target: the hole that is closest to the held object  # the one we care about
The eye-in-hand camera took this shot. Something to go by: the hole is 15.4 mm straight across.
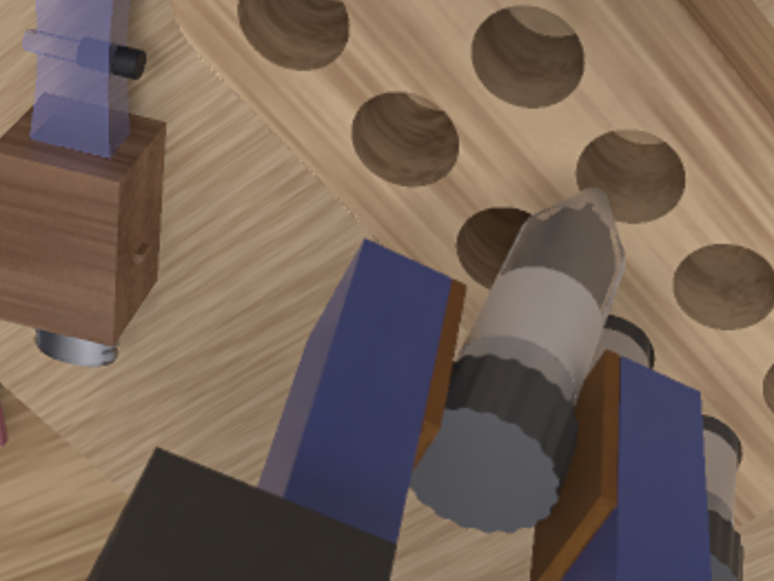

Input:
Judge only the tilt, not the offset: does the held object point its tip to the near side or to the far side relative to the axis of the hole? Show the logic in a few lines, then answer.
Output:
If it were straight, the held object would be seen about 33° from end-on
It's seen about 37° from end-on
Its back end leans 37 - 33 = 4° to the far side, so its tip points to the near side
Answer: near side
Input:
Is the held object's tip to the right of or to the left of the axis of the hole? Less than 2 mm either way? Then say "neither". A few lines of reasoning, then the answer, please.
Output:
Tip at [594, 198], hole at [630, 177]
Gap along the axis ≈ 11.1 mm
Pushed straight in, it lands at [605, 155]
Its miss has a component of 29.7 px left
Scale that way ≈ 7.24 px/mm
Offset = 29.7 / 7.24 = 4.1 mm
Answer: left
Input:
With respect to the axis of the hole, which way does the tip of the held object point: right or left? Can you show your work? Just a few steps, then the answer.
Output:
Tip at [594, 198]
50 mm back along its center line: [478, 468]
If it were straight, that would be at [531, 463]
The difference has a component of 51.4 px left
At about 9.86 px/mm, that's 51.4 / 9.86 = 5.2 mm
Its back end leans asin(5.2 / 50) = 6° that way, so its tip points right
Answer: right
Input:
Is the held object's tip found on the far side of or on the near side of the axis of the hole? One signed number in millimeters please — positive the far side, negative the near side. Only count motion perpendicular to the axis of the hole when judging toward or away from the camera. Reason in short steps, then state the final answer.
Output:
Tip at [594, 198], hole at [630, 177]
Gap along the axis ≈ 11.1 mm
Pushed straight in, it lands at [605, 155]
Its miss has a component of 16.4 px to the near side
Scale that way ≈ 6.15 px/mm
Offset = 16.4 / 6.15 = 2.7 mm
Answer: -2.7
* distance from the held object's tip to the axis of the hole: 4.9 mm
